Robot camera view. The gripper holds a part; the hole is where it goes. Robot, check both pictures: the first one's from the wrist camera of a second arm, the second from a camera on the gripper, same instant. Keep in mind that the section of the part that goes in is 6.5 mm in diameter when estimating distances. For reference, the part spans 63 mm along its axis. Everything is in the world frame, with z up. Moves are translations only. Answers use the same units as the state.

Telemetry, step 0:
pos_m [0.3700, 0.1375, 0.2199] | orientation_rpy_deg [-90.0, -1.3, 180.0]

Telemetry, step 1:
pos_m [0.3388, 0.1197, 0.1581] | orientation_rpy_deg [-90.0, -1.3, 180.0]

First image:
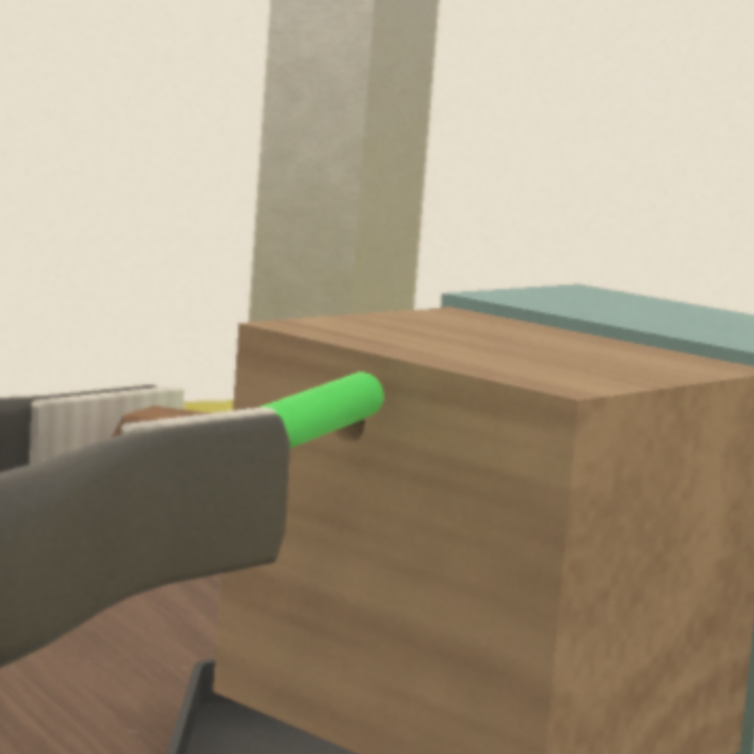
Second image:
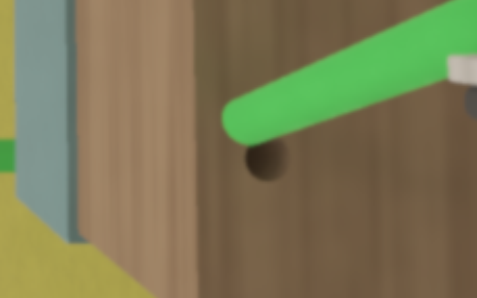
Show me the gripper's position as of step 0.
[0.3700, 0.1375, 0.2199]
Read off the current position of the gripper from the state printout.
[0.3388, 0.1197, 0.1581]
